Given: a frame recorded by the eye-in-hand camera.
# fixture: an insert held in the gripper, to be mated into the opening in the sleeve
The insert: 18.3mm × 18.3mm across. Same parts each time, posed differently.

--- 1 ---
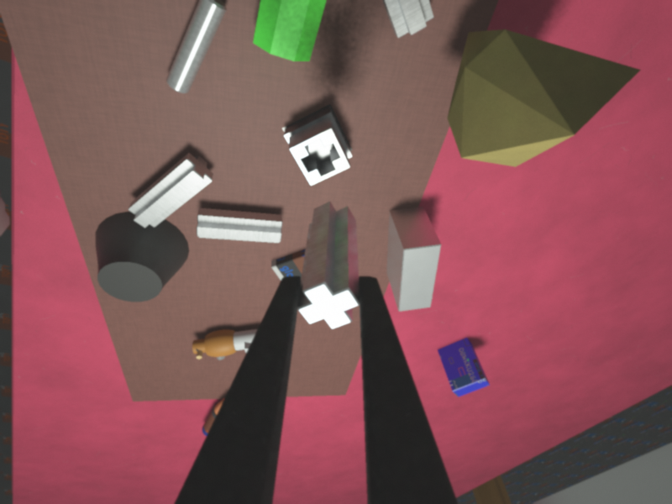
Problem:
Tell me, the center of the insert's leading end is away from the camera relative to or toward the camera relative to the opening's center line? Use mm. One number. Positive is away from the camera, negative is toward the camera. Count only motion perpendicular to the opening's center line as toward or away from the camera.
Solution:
1

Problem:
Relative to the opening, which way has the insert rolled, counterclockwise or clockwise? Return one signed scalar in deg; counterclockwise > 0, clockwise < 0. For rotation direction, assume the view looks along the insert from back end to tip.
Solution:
3.2

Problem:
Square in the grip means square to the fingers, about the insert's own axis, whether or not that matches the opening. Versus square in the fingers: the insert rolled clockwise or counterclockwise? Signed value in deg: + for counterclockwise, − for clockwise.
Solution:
27.7
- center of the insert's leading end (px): (332, 221)
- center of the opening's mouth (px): (320, 158)
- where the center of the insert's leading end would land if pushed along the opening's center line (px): (323, 159)

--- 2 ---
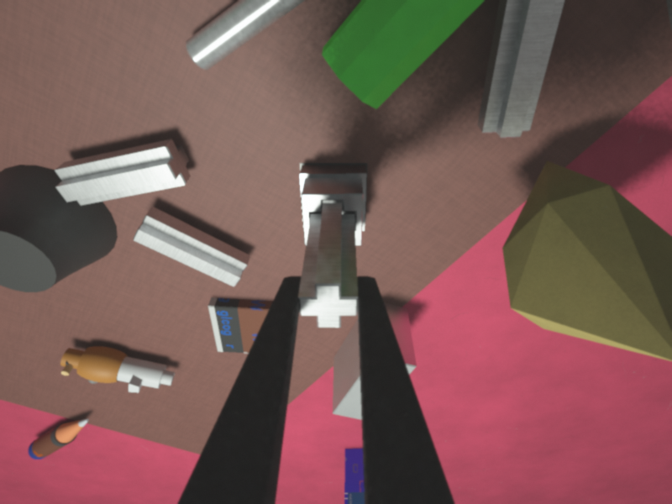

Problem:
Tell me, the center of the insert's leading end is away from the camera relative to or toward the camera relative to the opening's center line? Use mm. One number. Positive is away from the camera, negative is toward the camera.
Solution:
0

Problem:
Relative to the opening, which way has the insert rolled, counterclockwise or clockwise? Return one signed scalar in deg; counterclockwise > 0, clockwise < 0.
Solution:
0.0

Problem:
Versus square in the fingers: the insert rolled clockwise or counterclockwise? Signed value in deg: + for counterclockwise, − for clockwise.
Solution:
0.0
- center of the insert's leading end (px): (332, 221)
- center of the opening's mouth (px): (332, 221)
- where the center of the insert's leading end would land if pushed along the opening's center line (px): (332, 221)

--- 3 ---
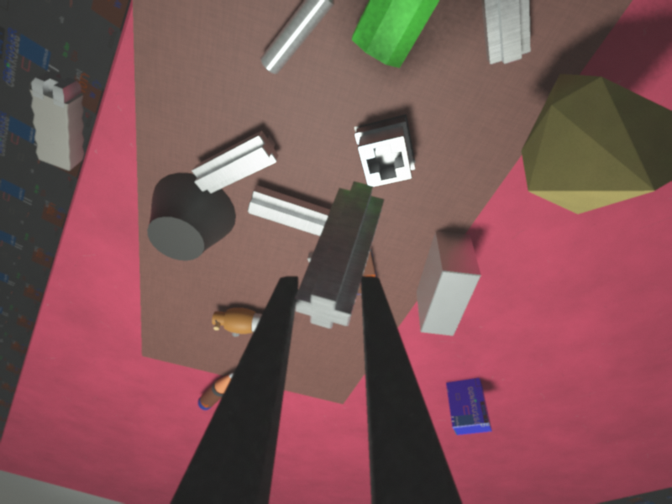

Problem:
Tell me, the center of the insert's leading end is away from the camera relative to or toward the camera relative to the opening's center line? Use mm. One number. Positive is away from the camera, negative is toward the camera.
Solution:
-13

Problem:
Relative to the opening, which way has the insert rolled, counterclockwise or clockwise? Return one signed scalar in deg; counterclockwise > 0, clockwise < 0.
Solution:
-23.7

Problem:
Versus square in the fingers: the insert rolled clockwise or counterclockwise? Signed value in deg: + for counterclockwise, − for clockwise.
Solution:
-5.2
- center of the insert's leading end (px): (360, 199)
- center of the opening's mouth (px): (385, 163)
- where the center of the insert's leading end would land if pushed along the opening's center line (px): (367, 139)

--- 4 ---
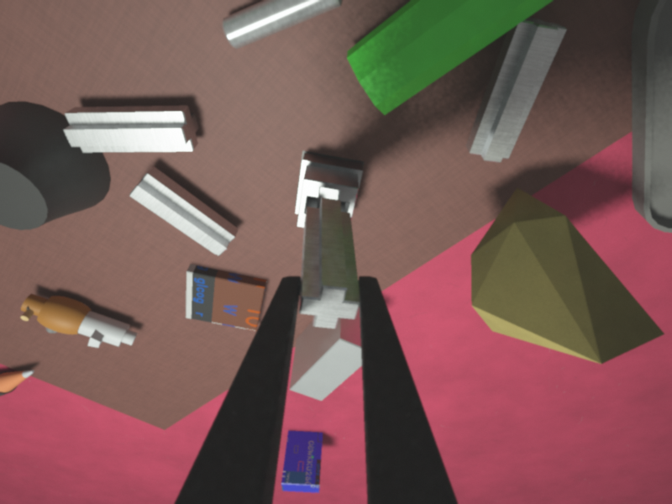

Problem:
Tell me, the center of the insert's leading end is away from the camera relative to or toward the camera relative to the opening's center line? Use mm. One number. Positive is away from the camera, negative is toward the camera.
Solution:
-5

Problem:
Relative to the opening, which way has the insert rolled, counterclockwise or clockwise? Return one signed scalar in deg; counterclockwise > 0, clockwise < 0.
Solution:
-0.3

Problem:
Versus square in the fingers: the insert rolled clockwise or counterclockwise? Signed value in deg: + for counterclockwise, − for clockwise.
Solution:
-11.2
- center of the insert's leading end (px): (327, 216)
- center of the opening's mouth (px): (326, 208)
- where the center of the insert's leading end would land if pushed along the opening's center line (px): (328, 198)

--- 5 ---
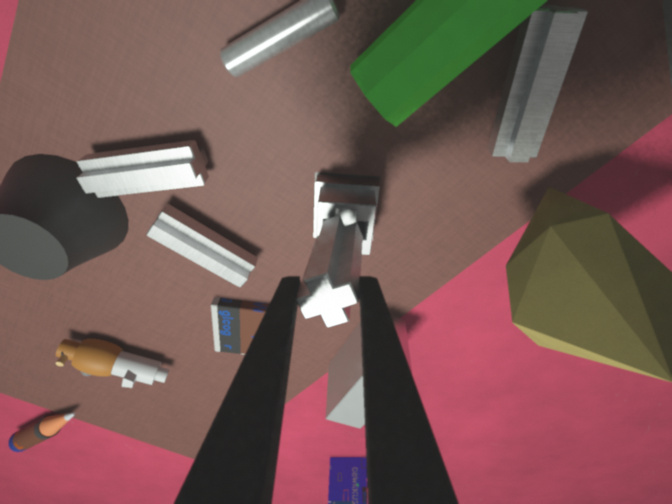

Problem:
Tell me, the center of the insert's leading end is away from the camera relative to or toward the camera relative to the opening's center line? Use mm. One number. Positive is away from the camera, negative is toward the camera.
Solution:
1

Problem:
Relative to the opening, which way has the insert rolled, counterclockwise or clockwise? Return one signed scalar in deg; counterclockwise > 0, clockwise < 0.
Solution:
26.2

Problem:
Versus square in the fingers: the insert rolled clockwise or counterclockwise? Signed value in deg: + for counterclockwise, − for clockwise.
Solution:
21.8
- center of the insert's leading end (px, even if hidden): (339, 236)
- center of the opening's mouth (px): (344, 229)
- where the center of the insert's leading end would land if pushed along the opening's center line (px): (340, 230)

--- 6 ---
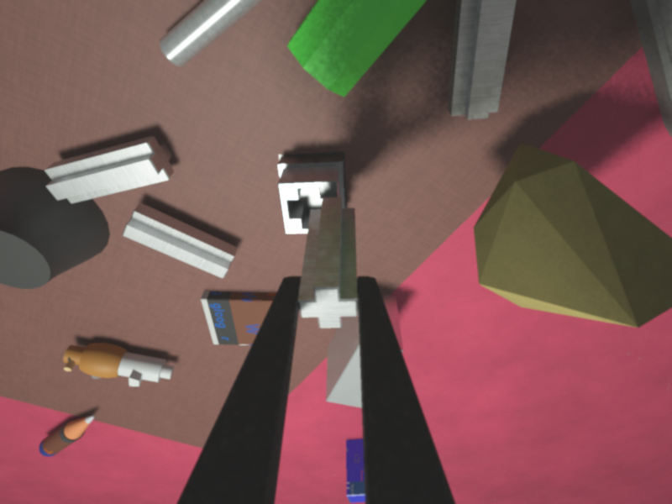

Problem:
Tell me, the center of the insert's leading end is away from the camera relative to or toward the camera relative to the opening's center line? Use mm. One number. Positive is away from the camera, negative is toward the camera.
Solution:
-2

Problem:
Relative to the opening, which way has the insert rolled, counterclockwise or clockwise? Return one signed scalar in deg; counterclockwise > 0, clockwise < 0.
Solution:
0.5

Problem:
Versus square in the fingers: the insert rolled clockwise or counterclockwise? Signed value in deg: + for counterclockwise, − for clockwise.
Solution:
2.9
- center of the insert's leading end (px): (333, 215)
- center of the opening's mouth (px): (310, 208)
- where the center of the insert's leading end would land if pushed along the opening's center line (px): (333, 207)

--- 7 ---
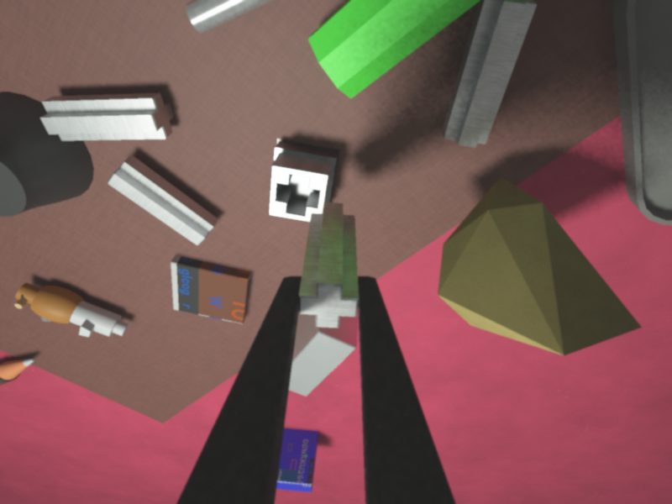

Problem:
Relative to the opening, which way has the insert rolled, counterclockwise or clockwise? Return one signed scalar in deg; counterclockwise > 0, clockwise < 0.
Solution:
5.7

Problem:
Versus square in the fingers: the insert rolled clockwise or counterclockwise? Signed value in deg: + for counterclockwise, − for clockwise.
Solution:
-3.8
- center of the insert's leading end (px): (332, 221)
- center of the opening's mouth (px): (297, 195)
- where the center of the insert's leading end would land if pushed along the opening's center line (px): (335, 203)

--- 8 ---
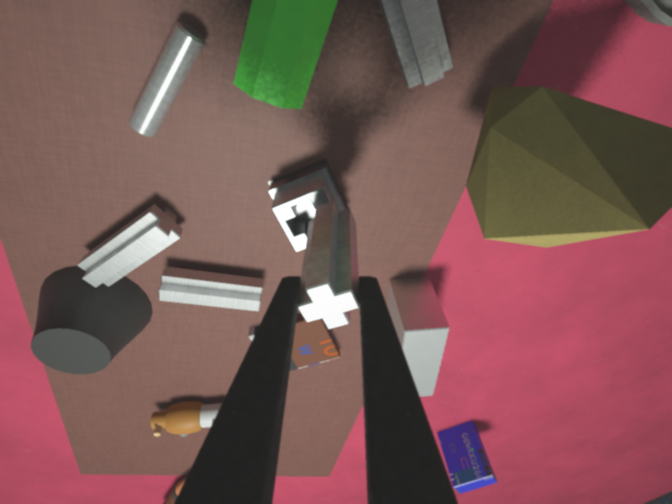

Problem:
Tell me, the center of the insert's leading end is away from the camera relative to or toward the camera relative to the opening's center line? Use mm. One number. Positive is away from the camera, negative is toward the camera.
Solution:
-5

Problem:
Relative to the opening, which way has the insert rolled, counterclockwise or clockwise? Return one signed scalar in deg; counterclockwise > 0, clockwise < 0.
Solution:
-0.3

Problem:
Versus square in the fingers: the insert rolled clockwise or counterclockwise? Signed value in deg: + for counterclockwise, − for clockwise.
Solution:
21.1
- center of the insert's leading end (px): (332, 221)
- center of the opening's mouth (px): (309, 221)
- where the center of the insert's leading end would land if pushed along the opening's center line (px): (331, 210)
